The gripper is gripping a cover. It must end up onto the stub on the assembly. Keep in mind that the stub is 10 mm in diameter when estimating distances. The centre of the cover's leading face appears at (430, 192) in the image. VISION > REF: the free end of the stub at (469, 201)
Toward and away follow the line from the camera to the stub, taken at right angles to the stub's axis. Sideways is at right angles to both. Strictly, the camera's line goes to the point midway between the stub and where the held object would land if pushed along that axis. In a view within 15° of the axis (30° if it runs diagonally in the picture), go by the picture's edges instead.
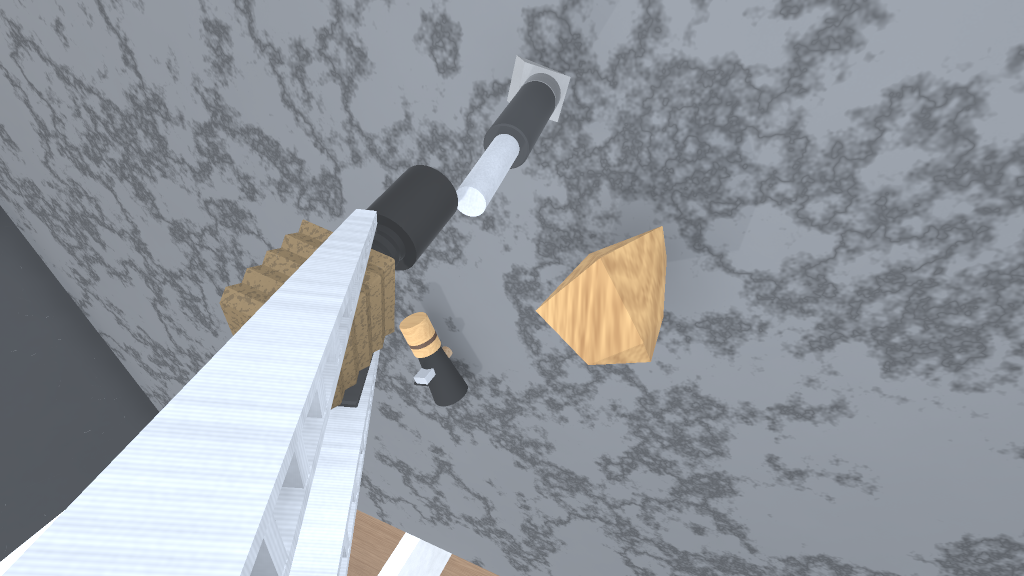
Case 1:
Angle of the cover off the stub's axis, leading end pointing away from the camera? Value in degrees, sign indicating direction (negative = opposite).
-7

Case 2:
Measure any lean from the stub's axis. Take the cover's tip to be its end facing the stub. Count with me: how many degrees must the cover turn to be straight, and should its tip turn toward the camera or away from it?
7 degrees, away from the camera.

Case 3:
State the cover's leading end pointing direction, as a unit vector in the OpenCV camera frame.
[0.36, -0.66, 0.66]

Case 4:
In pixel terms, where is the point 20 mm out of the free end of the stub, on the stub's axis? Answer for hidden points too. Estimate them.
(444, 239)

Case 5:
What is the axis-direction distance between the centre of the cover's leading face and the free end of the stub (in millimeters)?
2.4 mm

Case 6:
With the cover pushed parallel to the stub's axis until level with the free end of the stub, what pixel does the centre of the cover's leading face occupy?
(433, 188)

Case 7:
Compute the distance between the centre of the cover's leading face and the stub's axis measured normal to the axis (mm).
11.4 mm
